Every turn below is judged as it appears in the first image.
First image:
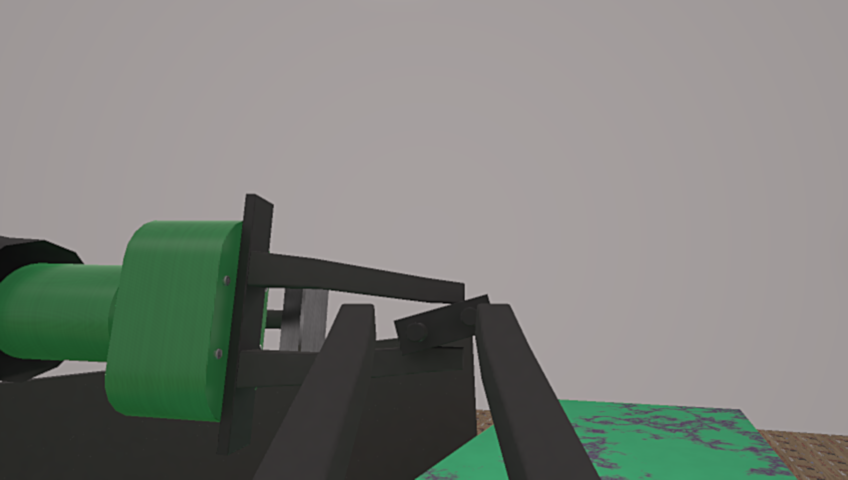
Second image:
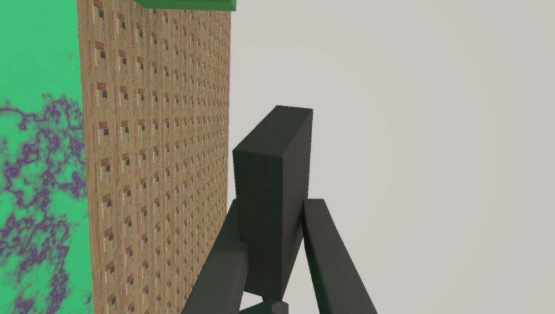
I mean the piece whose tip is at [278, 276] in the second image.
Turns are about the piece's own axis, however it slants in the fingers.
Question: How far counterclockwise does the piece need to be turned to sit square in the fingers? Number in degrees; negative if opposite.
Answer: -17
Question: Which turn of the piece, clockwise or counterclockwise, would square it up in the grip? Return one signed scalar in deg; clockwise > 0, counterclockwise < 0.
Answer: 17
